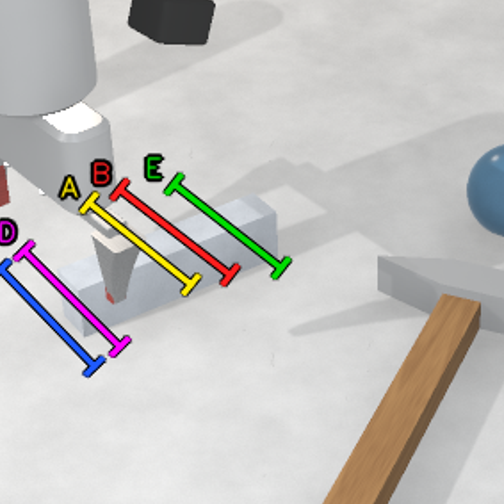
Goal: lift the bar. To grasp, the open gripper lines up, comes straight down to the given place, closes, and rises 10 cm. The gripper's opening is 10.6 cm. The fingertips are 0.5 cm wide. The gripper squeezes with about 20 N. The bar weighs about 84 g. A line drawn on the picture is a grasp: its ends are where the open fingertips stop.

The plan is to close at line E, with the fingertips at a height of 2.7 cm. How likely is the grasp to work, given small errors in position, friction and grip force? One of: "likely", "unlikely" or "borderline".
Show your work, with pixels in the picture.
Open fingertips: (174, 184) and (281, 268)
Way in: clear.
The fingers overlap it by 0.4 cm from their tips.
Width at the pads: 2.3 cm
Once gripped, the pads press on it head-on.
Weight: about 84 g
Center of mass: (171, 262), 3.5 cm horizontally from the middle of where it's gripped
The pads can hold that.
Answer: likely
